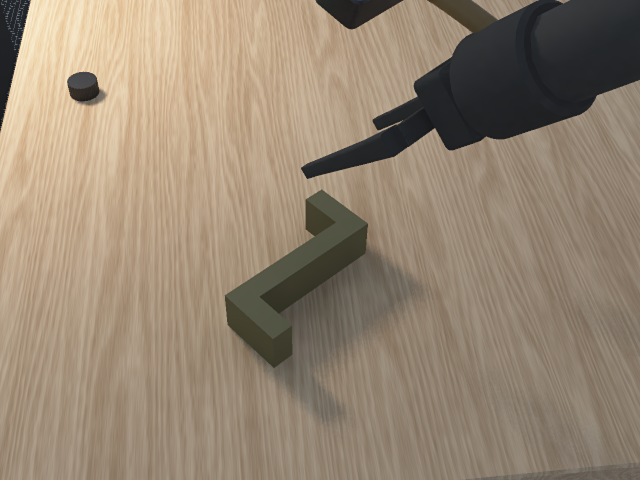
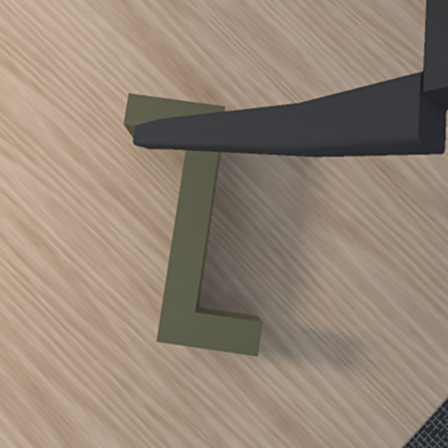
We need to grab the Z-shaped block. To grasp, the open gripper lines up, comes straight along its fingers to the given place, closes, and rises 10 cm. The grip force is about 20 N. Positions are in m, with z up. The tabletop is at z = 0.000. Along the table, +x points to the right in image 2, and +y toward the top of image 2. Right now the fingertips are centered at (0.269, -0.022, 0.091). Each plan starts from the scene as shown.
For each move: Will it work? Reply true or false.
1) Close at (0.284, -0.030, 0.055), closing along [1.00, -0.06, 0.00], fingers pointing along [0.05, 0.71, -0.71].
false
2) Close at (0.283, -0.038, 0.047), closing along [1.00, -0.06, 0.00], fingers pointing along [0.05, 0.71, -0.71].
false
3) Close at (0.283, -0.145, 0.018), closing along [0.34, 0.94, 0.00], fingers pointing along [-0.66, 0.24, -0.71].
true
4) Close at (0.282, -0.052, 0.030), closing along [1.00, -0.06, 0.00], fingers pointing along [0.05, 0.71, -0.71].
true
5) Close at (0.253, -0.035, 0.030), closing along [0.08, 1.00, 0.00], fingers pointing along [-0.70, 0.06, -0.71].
true
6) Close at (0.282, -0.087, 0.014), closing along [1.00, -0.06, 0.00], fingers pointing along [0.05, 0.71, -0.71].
true
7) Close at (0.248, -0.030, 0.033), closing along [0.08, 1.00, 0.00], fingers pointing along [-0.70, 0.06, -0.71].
true
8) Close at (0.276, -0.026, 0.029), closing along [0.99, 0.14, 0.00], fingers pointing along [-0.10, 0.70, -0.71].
true
